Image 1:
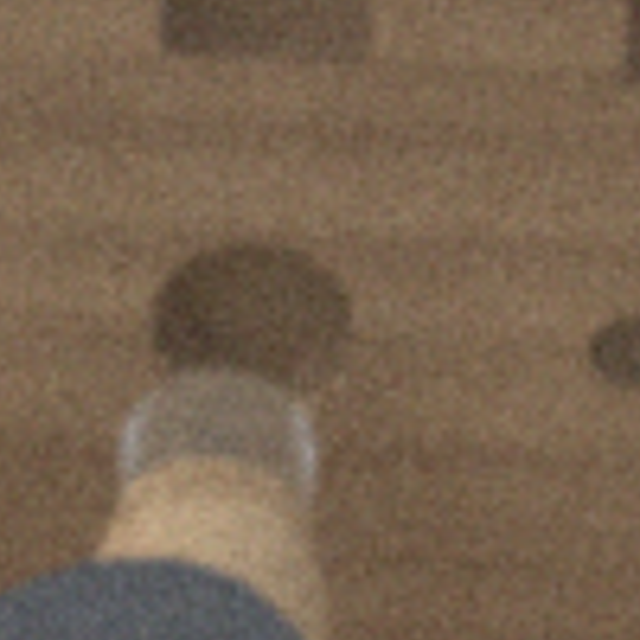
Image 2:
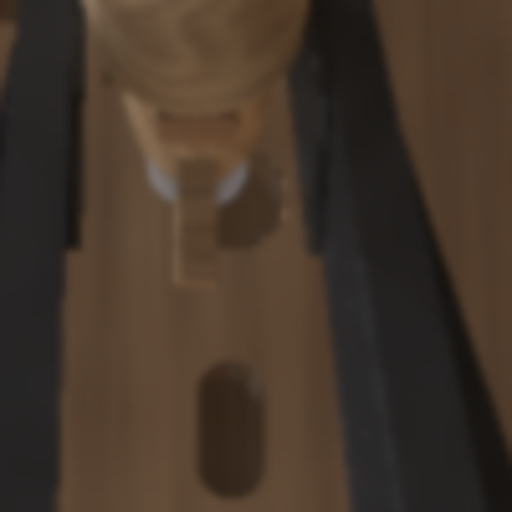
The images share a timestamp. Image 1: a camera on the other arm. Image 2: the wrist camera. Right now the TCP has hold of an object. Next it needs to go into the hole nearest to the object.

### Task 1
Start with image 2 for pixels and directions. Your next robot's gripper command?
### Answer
Swing the object's back end 3° right, pivoting on its tip. Shift the object 0.0030 m right and 0.0015 m away from the camera. Then guide it straight in.
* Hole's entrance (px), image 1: [254, 330]
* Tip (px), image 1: [219, 443]
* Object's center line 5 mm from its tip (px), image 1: [213, 518]
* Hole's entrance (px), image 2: [229, 195]
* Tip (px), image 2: [197, 161]
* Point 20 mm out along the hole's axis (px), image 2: [245, 114]
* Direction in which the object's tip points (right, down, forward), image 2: [0.07, 0.42, 0.90]
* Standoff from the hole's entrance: 0.0115 m
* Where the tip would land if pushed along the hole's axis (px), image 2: [190, 206]
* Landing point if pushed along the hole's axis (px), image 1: [234, 269]
